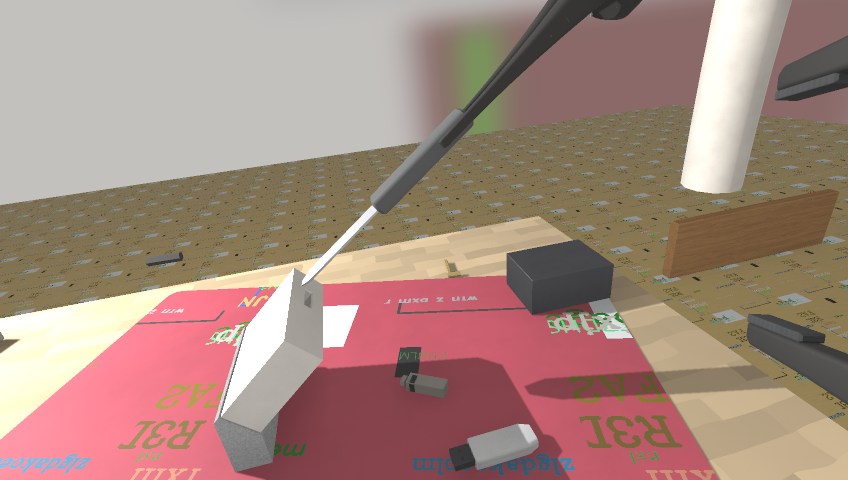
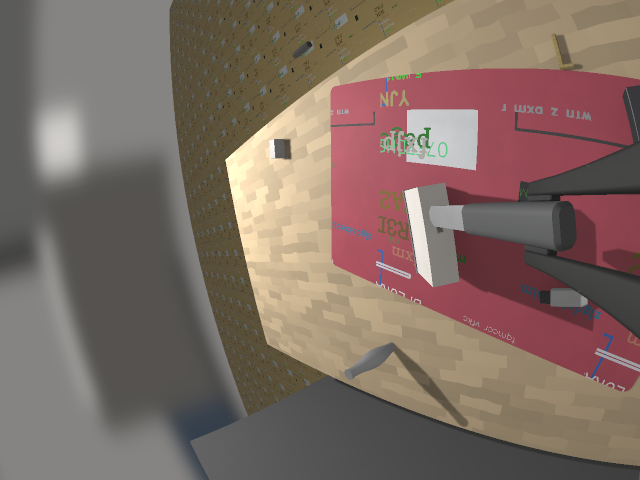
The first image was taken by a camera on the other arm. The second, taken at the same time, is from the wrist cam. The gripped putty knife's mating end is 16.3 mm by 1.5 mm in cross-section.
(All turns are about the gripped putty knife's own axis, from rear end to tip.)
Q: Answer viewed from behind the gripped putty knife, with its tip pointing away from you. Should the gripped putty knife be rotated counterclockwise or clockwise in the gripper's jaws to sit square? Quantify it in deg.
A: 13 deg clockwise

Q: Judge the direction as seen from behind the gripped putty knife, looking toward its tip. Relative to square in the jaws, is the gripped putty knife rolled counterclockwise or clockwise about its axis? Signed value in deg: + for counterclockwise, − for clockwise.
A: 13

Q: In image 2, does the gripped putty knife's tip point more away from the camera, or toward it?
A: Away
